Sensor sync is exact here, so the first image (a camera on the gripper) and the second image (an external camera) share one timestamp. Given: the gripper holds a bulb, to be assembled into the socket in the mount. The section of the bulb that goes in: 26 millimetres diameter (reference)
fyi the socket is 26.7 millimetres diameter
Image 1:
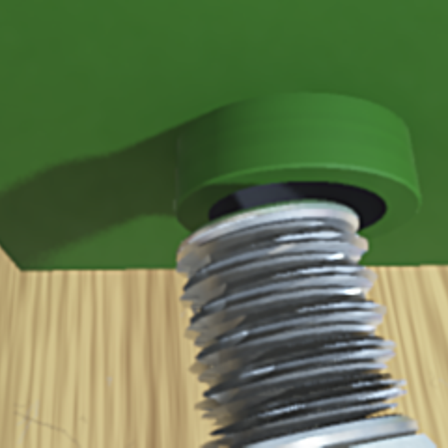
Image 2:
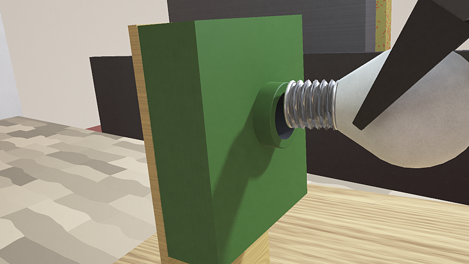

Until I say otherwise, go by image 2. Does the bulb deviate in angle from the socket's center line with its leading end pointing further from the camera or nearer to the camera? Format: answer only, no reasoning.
Nearer

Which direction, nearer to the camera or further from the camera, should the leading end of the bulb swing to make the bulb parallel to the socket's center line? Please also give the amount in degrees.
Further, 9°

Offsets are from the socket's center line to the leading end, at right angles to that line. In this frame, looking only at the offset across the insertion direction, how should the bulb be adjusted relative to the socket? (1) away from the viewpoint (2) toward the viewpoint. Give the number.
1

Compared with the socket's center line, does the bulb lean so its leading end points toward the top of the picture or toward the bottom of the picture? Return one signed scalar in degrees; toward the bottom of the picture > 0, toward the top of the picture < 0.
2

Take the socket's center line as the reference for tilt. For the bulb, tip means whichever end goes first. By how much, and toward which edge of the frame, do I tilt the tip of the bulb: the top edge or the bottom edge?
2° toward the top edge

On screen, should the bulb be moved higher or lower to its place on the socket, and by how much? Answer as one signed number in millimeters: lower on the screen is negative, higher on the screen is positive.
-6 mm
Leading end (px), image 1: [266, 234]
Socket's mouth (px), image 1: [296, 214]
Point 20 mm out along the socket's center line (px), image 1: [308, 363]
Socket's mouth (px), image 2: [286, 115]
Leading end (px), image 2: [290, 104]
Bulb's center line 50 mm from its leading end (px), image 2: [391, 105]
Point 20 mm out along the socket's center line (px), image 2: [320, 117]
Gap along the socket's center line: 5 mm
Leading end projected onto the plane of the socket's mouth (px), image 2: [281, 103]
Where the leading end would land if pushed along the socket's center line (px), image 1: [264, 196]
